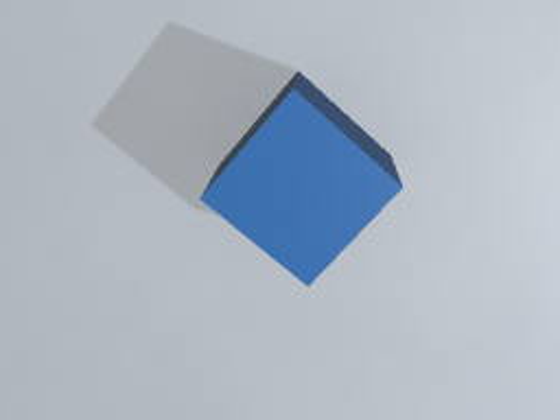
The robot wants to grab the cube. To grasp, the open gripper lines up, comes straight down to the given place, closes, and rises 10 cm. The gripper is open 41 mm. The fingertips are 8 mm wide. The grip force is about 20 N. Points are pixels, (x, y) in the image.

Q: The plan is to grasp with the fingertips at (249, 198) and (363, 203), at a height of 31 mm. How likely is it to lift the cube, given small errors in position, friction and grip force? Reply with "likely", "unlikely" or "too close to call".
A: unlikely
